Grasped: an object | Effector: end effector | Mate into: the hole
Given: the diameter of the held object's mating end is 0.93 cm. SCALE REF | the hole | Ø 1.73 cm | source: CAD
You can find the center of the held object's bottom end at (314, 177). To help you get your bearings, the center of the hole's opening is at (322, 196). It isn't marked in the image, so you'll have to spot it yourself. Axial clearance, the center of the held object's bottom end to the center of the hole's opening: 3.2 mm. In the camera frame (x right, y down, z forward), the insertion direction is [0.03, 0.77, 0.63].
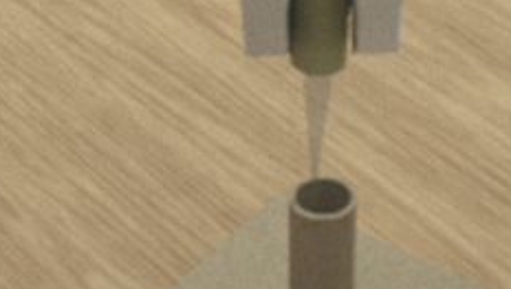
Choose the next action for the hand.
Swing the object's back end 6° toward the camera, pivoting on its bottom. Shift the object 5.3 mm toward the camera. Then guide it straight in.

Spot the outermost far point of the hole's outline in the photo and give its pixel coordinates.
(323, 178)

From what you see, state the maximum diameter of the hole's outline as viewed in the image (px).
58 px

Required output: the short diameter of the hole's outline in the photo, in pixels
37 px

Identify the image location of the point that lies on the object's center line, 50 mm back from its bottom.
(319, 29)

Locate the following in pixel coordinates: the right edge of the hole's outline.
(351, 196)

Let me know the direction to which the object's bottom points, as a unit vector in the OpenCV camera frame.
[0.00, 0.84, 0.55]

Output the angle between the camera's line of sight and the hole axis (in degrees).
51°

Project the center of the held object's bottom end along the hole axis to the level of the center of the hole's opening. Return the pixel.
(314, 185)

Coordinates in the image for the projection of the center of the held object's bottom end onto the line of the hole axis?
(323, 188)
